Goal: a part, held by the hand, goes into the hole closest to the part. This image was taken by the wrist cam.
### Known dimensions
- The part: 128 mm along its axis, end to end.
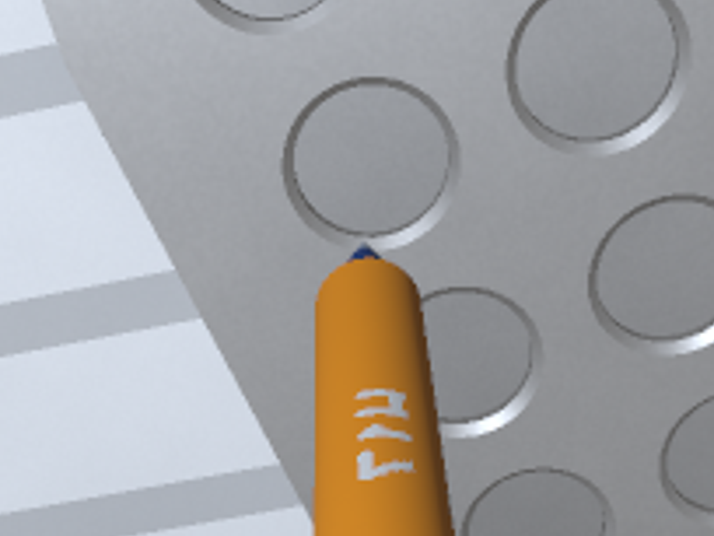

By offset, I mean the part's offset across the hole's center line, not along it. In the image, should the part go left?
No
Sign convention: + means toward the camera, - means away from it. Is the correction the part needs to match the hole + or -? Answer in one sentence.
The correction is +.
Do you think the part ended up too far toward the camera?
No
